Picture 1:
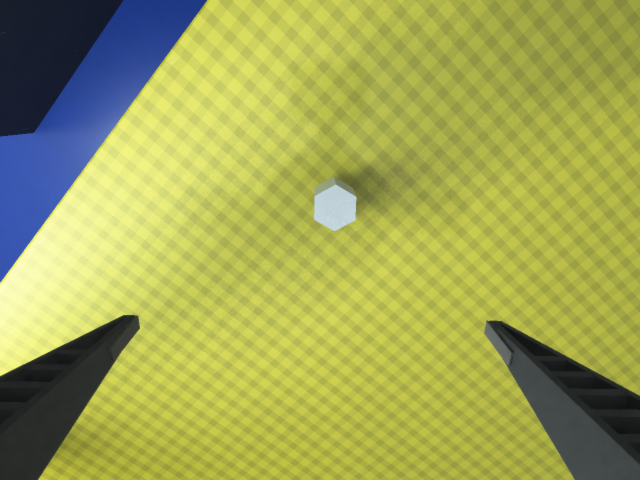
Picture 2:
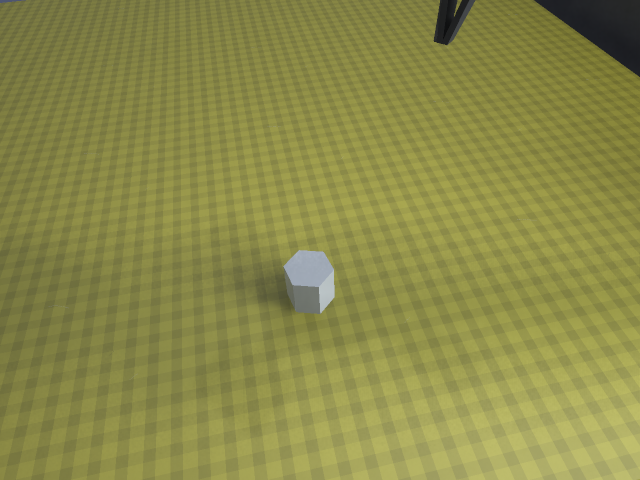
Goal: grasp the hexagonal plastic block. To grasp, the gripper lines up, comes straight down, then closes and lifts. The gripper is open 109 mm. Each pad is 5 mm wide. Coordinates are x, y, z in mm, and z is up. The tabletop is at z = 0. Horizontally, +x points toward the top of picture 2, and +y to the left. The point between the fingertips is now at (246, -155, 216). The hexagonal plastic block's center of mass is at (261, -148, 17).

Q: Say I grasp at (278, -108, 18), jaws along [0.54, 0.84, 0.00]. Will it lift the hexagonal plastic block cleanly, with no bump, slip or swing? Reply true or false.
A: false
